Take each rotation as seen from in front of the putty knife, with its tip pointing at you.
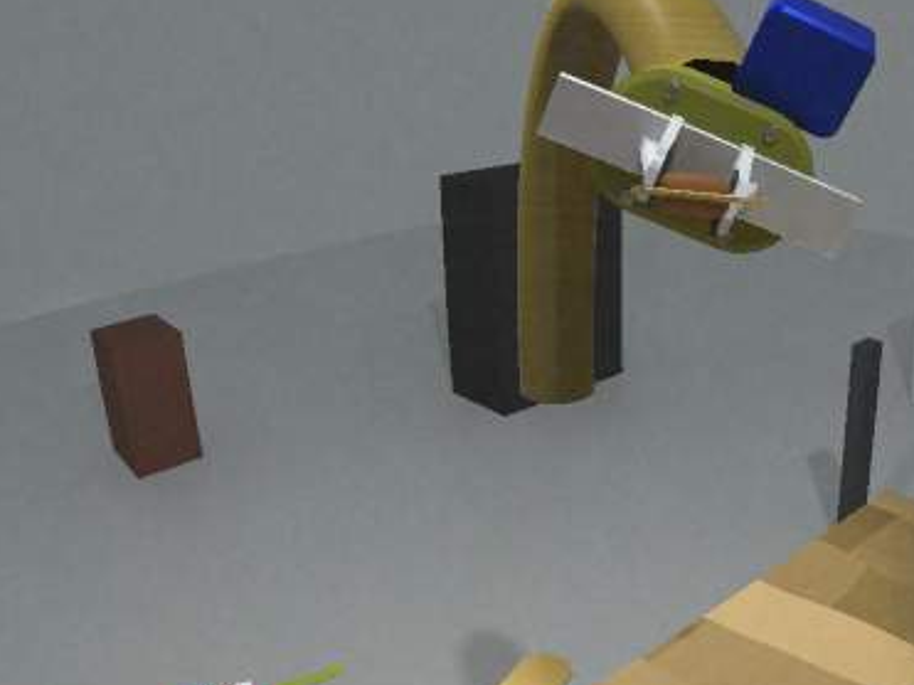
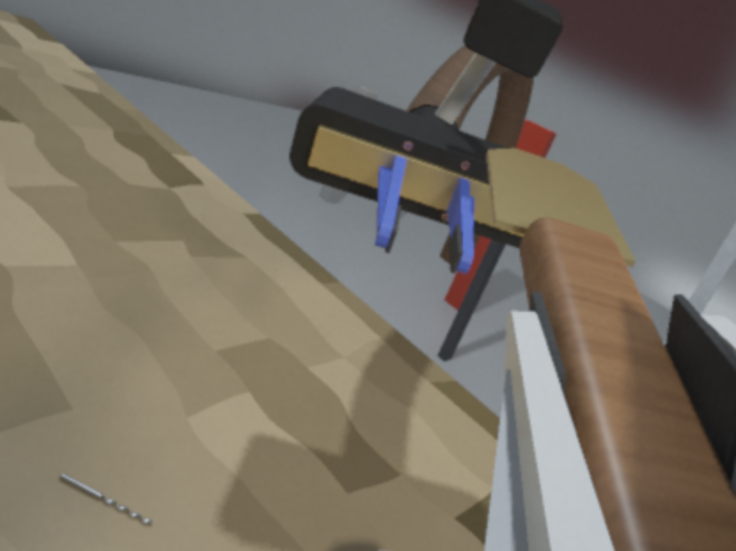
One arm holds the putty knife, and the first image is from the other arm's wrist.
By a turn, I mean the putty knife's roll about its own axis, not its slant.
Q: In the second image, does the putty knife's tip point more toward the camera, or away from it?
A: away
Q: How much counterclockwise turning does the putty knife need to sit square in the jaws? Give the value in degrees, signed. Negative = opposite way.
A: -18
